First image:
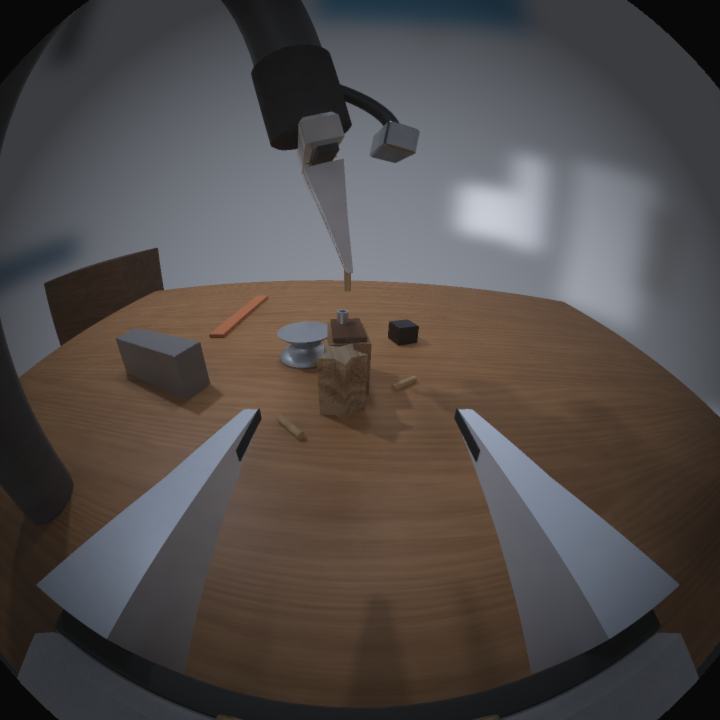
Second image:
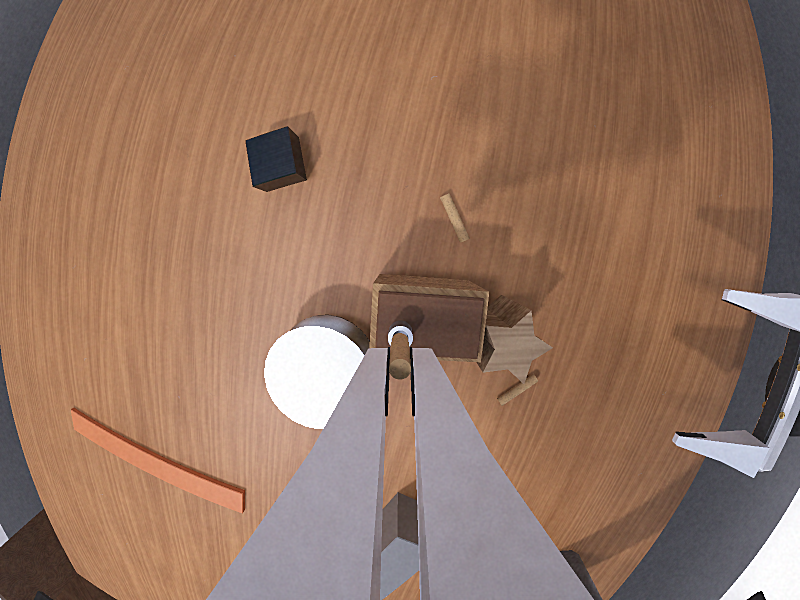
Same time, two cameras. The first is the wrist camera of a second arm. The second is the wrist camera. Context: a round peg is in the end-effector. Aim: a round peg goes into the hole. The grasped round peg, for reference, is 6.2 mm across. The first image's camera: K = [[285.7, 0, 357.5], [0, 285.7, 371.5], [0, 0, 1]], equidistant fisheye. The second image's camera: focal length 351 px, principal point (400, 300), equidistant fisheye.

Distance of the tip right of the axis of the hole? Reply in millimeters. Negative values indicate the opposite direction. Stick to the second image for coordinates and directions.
-0.2
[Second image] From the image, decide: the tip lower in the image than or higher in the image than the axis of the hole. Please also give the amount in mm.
Higher, 4.0 mm
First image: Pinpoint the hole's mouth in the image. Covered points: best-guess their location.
(342, 311)
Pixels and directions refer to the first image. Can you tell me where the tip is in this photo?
(347, 290)
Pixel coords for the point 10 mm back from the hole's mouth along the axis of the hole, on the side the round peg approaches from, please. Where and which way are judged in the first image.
(342, 300)
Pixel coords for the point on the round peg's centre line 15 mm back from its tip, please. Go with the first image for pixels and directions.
(347, 274)
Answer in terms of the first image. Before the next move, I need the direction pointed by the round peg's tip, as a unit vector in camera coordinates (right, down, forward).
[-0.02, 0.87, 0.50]
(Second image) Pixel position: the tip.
(399, 341)
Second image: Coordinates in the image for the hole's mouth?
(400, 338)
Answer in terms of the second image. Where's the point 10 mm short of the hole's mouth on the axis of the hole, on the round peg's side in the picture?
(400, 345)
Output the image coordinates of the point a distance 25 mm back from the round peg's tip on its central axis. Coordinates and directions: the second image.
(399, 364)
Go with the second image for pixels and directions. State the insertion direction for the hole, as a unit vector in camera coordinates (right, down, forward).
[0.00, -0.16, 0.99]
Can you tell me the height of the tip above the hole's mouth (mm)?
19.0 mm
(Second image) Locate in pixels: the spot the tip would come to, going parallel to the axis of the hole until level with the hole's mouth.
(399, 328)
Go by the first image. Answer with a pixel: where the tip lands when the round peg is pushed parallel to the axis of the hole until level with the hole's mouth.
(347, 311)
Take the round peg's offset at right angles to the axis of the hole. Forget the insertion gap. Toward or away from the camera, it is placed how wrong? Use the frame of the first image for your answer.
Too far away from the camera
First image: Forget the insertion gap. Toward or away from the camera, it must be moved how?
Toward the camera
